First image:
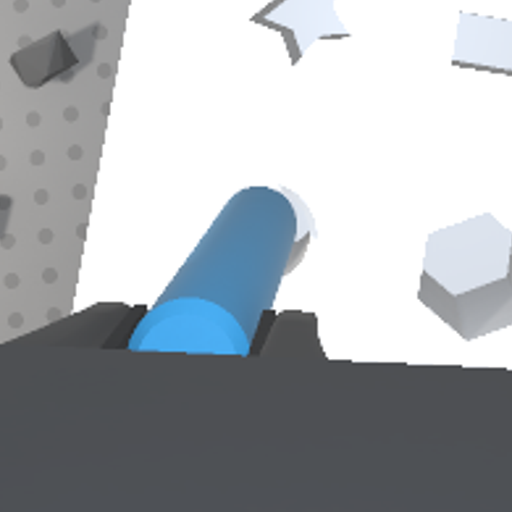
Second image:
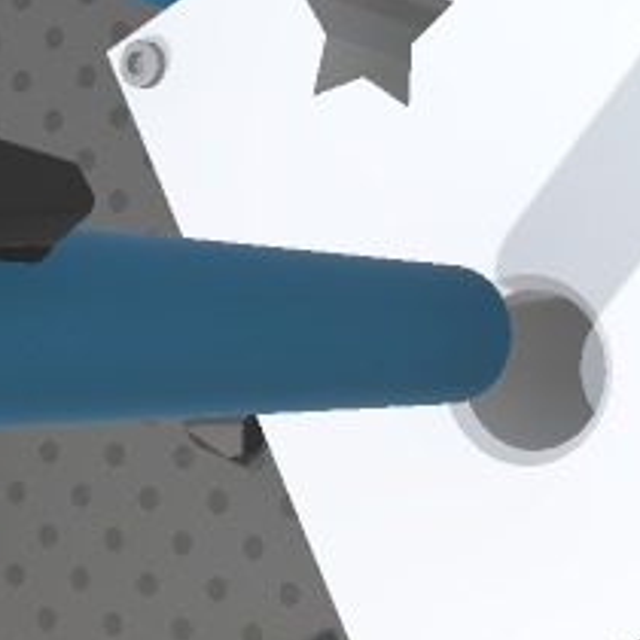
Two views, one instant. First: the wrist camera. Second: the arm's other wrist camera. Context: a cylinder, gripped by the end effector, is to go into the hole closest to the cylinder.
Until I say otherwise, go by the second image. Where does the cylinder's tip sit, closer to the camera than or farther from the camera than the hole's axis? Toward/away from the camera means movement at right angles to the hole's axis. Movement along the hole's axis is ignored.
farther
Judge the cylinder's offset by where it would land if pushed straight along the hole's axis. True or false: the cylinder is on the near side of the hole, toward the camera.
False
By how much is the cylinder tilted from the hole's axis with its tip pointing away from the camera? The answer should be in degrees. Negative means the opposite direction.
0
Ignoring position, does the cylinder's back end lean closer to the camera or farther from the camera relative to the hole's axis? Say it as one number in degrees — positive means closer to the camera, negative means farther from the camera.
0
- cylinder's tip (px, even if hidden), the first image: [259, 223]
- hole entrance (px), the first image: [263, 236]
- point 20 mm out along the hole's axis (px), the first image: [253, 259]
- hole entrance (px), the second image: [525, 370]
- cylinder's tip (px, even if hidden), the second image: [457, 334]
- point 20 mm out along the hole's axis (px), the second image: [439, 371]
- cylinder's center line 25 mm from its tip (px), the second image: [330, 331]
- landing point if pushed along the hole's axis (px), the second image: [505, 335]
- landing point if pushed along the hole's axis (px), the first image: [264, 212]
